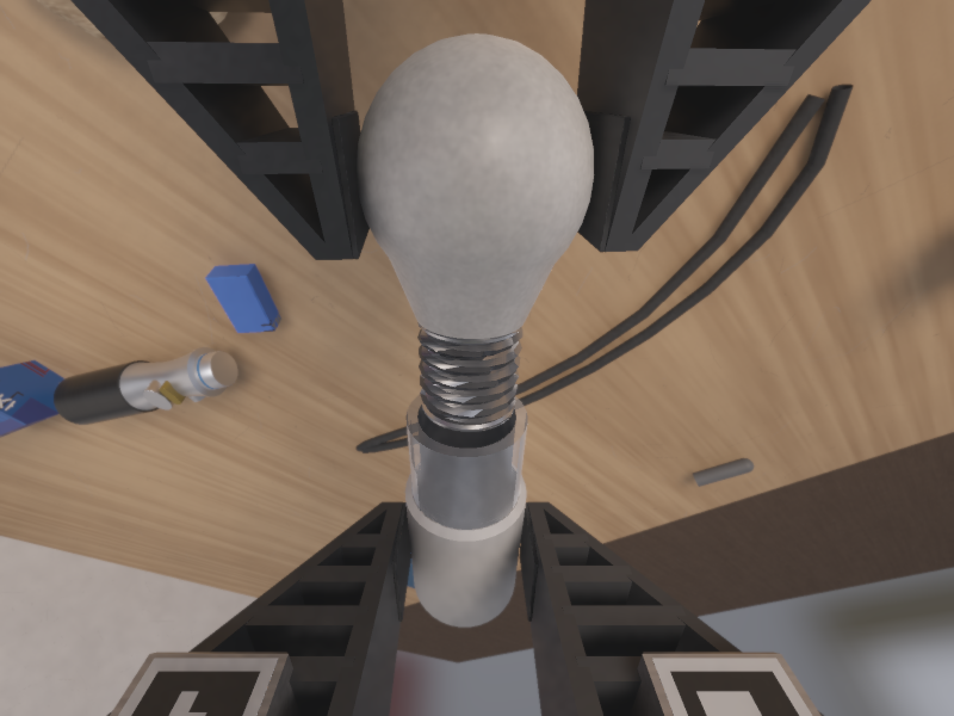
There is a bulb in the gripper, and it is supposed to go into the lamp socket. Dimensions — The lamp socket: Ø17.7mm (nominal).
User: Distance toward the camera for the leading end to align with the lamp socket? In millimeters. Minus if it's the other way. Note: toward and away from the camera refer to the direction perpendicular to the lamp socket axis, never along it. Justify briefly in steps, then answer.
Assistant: Leading end at [468, 404], lamp socket at [466, 413]
Gap along the axis ≈ 1.9 mm
Pushed straight in, it lands at [468, 413]
Its miss has a component of 0.9 px away from the camera
Scale that way ≈ 3.49 px/mm
Offset = 0.9 / 3.49 = 0.3 mm
Final answer: +0.3
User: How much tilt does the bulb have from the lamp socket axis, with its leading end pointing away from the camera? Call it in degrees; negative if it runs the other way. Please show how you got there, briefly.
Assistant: Leading end at [468, 404]
50 mm back along its center line: [478, 50]
If it were straight, that would be at [474, 47]
The difference has a component of 2.5 px away from the camera
At about 1.13 px/mm, that's 2.5 / 1.13 = 2.2 mm
Its back end leans asin(2.2 / 50) = 3° that way, so its leading end points toward the camera
Final answer: -3
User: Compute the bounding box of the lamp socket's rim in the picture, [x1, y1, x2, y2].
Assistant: [418, 385, 516, 448]
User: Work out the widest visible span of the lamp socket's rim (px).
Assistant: 98 px
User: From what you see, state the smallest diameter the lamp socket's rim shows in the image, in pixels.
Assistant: 62 px
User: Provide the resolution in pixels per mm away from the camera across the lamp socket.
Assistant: 3.5
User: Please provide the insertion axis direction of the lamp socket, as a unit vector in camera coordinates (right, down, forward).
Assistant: [-0.01, 0.84, 0.54]
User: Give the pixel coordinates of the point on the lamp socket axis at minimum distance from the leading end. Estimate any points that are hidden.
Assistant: [467, 405]
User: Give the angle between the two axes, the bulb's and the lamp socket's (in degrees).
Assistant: 3 deg
